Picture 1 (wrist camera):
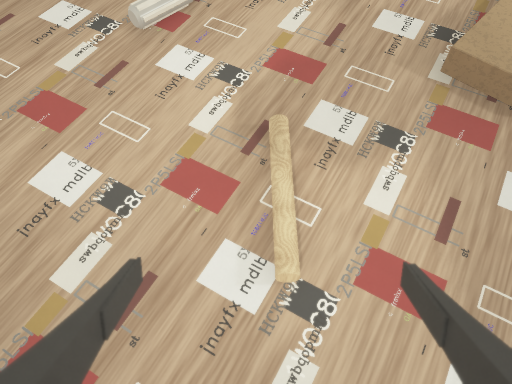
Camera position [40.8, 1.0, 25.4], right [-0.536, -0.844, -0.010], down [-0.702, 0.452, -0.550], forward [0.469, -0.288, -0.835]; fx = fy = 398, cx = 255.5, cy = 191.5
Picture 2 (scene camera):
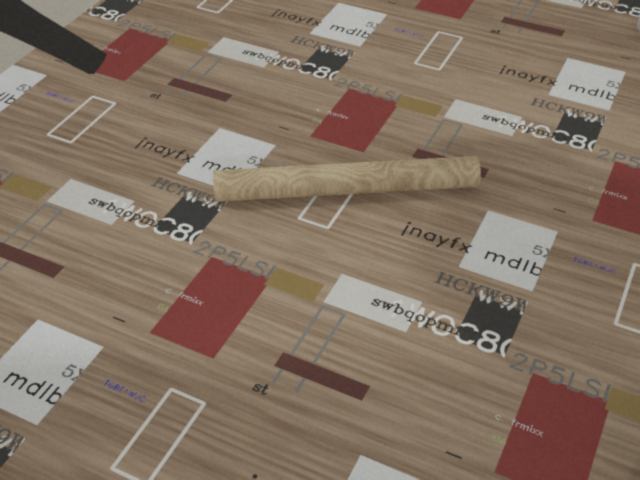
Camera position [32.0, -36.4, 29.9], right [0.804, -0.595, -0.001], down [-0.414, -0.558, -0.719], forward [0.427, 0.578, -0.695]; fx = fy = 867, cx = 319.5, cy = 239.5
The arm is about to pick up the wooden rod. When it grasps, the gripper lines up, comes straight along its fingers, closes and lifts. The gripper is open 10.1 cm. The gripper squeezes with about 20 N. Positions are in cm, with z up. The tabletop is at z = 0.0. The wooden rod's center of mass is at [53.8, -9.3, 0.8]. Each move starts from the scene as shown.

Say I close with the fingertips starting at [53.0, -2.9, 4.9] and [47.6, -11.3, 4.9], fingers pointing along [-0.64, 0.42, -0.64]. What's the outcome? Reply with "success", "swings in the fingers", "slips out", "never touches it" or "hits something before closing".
never touches it

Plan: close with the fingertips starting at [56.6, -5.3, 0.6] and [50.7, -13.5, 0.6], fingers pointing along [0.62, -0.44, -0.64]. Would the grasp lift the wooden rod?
Yes.

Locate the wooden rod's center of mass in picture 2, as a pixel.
[346, 178]

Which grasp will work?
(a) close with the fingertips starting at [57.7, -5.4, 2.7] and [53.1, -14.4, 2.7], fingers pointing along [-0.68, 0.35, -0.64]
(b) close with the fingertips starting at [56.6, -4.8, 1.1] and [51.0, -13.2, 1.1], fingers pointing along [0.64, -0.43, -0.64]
(b)

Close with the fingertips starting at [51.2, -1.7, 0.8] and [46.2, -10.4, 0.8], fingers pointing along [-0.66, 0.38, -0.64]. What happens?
It's held firmly, and lifts cleanly.

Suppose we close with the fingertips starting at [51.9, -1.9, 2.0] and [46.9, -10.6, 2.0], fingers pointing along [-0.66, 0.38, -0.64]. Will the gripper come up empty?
Yes

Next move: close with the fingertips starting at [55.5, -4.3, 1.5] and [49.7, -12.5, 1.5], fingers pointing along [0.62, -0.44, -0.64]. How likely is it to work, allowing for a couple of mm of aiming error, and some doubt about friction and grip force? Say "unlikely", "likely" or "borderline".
borderline

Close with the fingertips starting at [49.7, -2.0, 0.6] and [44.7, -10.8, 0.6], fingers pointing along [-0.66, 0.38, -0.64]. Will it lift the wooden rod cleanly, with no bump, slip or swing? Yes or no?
Yes

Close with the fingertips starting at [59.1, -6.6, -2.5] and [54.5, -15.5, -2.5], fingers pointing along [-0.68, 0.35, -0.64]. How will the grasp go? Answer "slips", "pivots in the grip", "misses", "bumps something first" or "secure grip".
bumps something first
